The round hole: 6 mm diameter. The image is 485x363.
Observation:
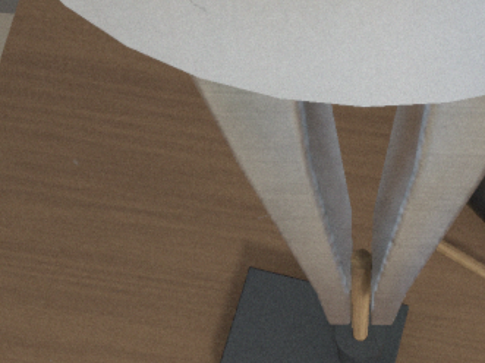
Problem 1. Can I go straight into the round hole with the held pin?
Yes. It's lined up and straight, so guide it straight in.

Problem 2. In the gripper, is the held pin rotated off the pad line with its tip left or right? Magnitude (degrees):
0°
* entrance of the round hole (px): (360, 333)
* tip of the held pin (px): (360, 333)
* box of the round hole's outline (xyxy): [352, 325, 368, 340]
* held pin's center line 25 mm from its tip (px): (360, 314)

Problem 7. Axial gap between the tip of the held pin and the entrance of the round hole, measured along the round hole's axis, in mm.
Hard to tell when looking along the axis: about 0 to 11 mm. A side view would settle it.
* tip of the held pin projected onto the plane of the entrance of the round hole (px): (360, 333)
